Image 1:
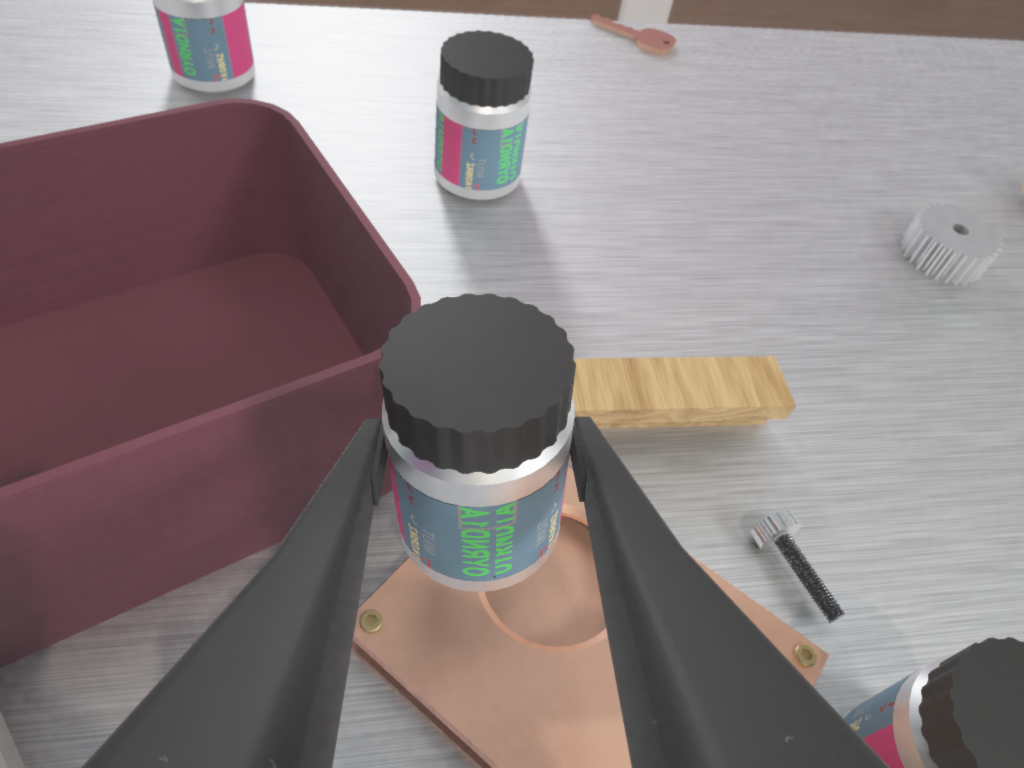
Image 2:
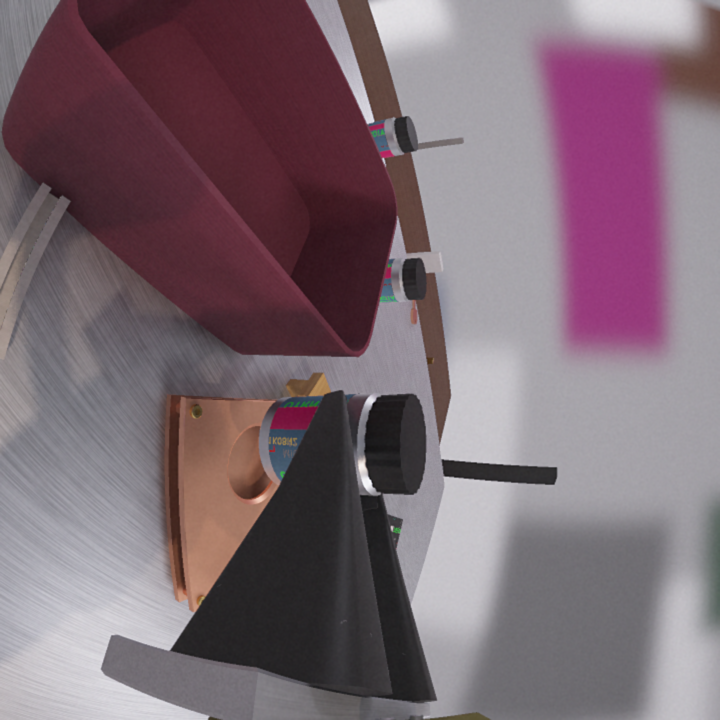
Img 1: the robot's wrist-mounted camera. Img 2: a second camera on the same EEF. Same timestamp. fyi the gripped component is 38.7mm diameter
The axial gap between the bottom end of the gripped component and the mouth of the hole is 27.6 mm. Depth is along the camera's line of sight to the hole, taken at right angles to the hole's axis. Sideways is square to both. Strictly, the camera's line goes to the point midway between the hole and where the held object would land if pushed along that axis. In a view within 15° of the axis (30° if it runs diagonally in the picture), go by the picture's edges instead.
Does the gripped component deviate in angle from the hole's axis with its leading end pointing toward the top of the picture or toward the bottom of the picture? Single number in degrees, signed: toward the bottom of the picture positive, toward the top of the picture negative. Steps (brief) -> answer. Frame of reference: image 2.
Leading end at (284, 441)
50 mm back along its center line: (396, 444)
If it were straight, that would be at (395, 459)
The difference has a component of 15.2 px toward the top of the picture
At about 2.7 px/mm, that's 15.2 / 2.7 = 5.6 mm
Its tail end leans asin(5.6 / 50) = 6° that way, so its leading end points toward the bottom of the picture
Answer: 6

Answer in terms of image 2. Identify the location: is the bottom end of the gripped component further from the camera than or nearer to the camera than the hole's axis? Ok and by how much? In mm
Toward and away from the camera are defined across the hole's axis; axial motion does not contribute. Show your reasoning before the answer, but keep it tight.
Image 2: leading end at (284, 441), hole at (257, 464)
Image 1: leading end at (479, 522), hole at (554, 572)
Let g be the gap along the axis, d the offset away from image 2's camera, and s the offset downward in image 2
s ≈ -13.2 mm
In image 2 it looks 9.0 mm out along the axis: 0.77 g + 0.64 d + 0.03 s = 9.0
In image 1 it looks -21.0 mm across the axis (right is positive): 0.53 d + 0.85 s = -21.0
Solving: g = 27.5 mm, d = -18.5 mm
Answer: nearer, 18.5 mm

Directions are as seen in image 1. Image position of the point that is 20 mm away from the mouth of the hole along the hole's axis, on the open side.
(566, 539)

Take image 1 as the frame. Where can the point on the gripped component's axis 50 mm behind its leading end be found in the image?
(478, 383)

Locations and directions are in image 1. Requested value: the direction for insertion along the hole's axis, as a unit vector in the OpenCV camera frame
[-0.11, 0.62, 0.78]

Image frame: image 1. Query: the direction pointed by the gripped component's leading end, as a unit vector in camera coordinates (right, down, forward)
[-0.03, 0.68, 0.73]

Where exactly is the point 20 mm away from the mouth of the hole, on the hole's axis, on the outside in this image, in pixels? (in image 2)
(288, 471)

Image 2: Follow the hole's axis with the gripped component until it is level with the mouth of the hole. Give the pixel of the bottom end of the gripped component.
(239, 432)

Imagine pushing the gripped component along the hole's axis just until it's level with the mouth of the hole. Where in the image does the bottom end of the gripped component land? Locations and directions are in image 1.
(472, 570)

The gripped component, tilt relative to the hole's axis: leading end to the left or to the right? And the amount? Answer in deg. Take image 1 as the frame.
right, 6°

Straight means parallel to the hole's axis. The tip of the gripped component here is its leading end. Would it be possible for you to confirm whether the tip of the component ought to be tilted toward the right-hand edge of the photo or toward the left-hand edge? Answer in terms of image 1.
It ought to be tilted toward the left-hand edge.

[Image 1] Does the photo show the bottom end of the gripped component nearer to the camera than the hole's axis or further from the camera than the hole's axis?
nearer

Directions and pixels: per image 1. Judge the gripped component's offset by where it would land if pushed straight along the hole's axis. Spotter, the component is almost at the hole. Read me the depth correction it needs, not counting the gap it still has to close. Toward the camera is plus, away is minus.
-5.9 mm
